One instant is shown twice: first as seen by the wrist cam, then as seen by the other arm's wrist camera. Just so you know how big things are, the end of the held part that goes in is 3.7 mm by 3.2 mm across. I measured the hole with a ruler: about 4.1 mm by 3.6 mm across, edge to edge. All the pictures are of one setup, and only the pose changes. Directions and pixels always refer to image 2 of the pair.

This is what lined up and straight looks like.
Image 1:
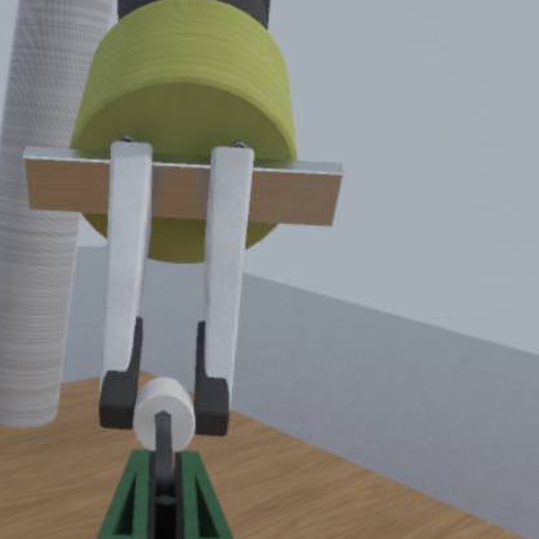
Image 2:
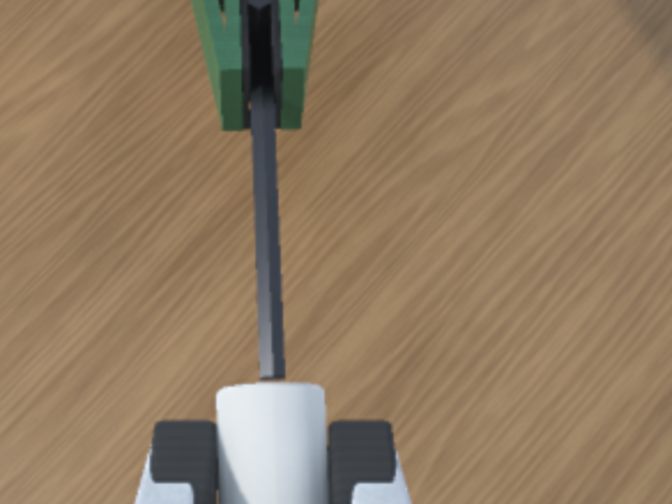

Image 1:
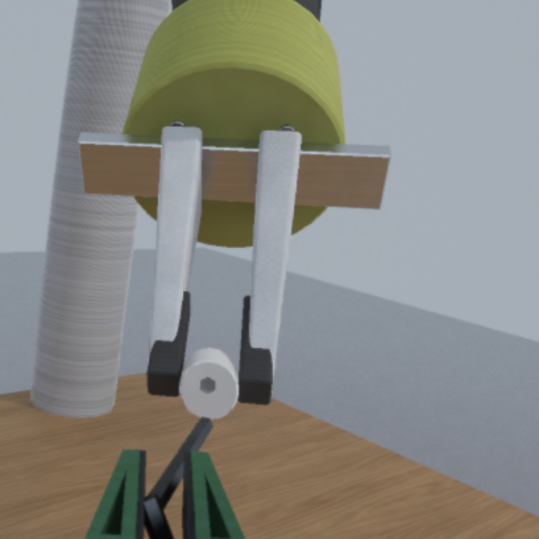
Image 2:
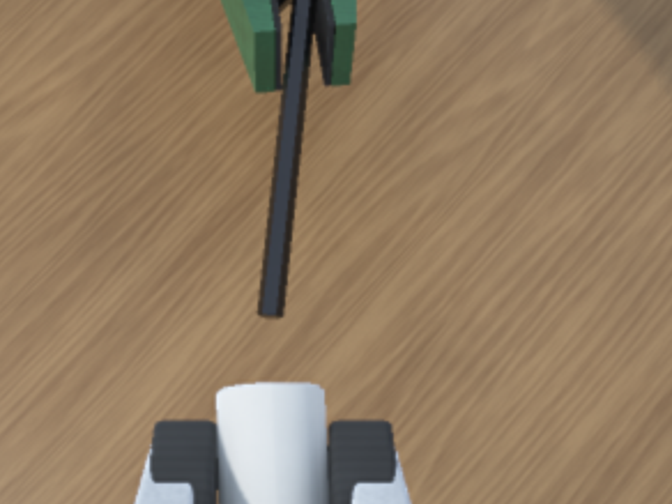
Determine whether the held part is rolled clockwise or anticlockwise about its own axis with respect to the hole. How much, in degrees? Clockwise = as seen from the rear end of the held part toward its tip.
anticlockwise, 23 degrees
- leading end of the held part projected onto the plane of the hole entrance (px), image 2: [272, 393]
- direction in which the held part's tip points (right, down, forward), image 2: [-0.11, 0.97, -0.22]

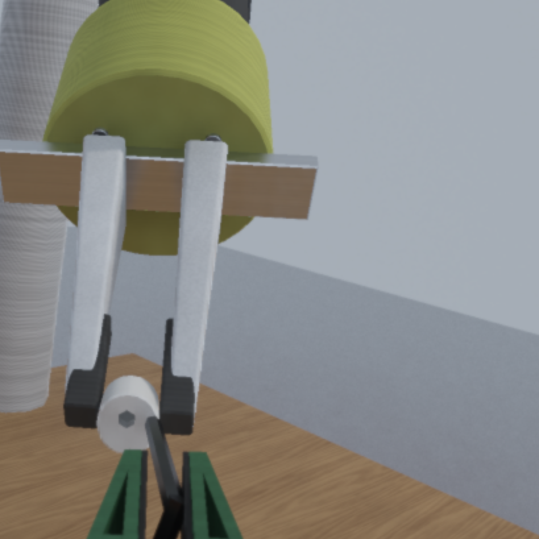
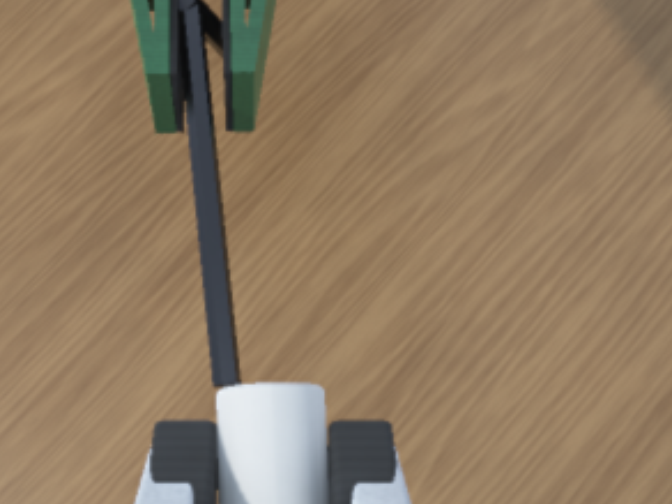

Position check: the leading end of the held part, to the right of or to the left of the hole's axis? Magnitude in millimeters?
left, 5.8 mm

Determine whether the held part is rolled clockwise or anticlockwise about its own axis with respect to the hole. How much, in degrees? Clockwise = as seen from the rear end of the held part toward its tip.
clockwise, 20 degrees
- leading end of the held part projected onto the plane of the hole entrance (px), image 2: [227, 390]
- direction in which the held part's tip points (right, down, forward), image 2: [0.11, 0.98, -0.18]

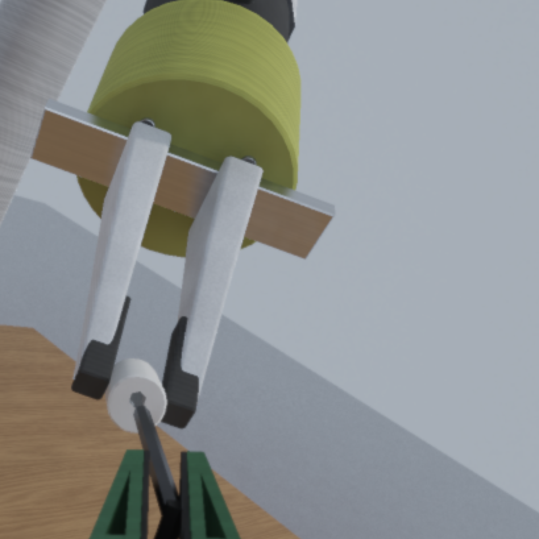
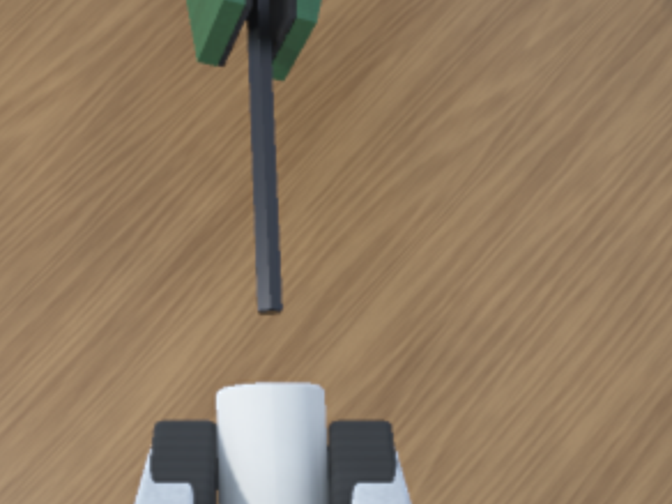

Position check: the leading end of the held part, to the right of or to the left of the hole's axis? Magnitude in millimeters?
0.0 mm

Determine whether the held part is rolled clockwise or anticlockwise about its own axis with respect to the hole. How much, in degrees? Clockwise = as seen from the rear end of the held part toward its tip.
0 degrees
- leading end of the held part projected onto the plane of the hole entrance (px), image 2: [272, 387]
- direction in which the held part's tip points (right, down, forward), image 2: [0.04, 0.97, -0.23]

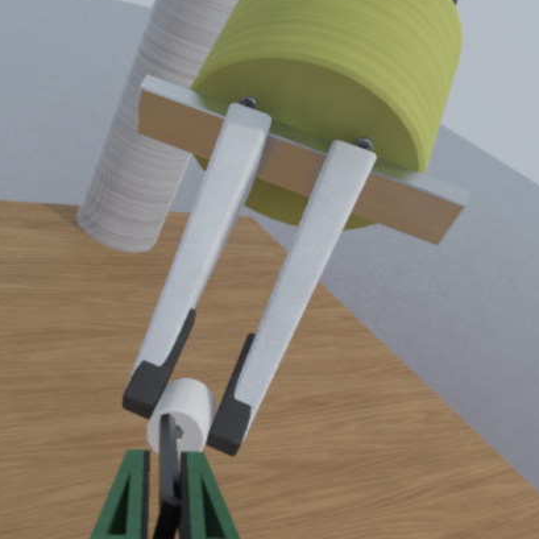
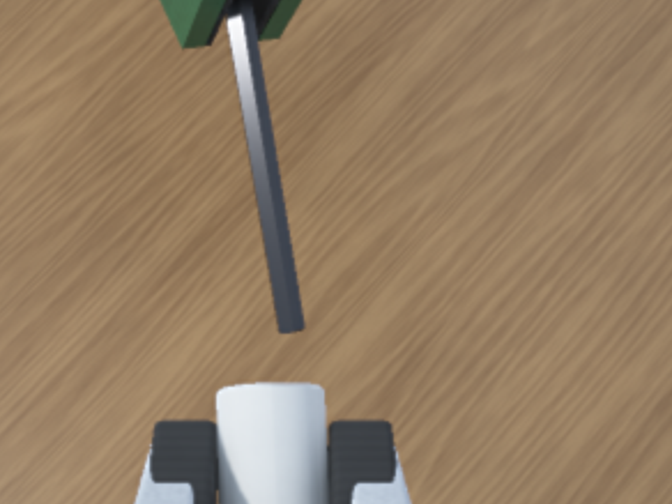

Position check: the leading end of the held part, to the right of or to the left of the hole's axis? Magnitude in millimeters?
right, 2.6 mm

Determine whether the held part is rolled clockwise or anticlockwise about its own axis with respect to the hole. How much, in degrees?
anticlockwise, 3 degrees
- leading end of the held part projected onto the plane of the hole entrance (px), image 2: [294, 381]
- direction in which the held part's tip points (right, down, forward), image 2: [0.16, 0.98, 0.08]
